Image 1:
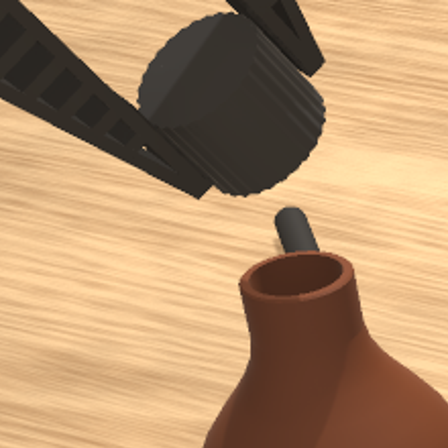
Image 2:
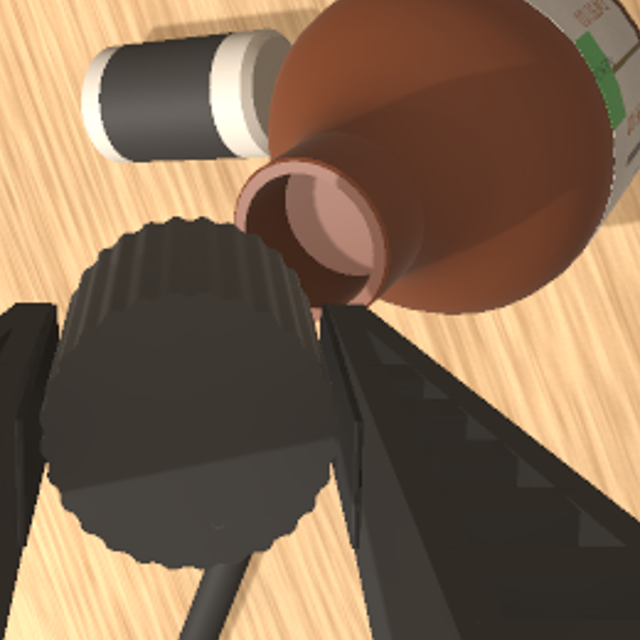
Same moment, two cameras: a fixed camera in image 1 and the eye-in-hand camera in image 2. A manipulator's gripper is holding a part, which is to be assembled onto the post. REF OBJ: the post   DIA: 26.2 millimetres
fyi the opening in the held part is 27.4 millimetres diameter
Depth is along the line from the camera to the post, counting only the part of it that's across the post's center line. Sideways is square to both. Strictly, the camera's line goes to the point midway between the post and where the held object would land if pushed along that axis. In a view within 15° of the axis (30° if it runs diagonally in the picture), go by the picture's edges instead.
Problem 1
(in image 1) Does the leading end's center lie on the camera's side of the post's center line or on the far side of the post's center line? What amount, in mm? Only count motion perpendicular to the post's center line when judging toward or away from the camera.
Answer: 0.3 mm to the camera's side
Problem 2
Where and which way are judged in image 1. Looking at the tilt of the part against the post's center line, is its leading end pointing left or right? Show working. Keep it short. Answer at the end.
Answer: Leading end at (266, 139)
20 mm back along its center line: (209, 82)
If it were straight, that would be at (249, 53)
The difference has a component of 44.4 px left
At about 4.77 px/mm, that's 44.4 / 4.77 = 9.3 mm
Its back end leans asin(9.3 / 20) = 28° that way, so its leading end points right
So: Right
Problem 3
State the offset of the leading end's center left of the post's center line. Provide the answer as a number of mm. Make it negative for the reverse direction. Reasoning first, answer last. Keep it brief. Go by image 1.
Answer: Leading end at (266, 139), post at (296, 274)
Gap along the axis ≈ 33.4 mm
Pushed straight on, it lands at (295, 275)
Its miss has a component of 1.1 px left
Scale that way ≈ 4.46 px/mm
Offset = 1.1 / 4.46 = 0.2 mm
So: 0.2
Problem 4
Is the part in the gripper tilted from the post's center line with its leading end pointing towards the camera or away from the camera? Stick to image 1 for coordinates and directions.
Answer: Away
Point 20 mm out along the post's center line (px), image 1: (279, 194)
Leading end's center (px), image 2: (189, 335)
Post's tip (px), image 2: (307, 241)
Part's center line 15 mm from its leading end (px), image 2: (189, 392)
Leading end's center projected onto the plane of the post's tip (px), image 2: (309, 241)
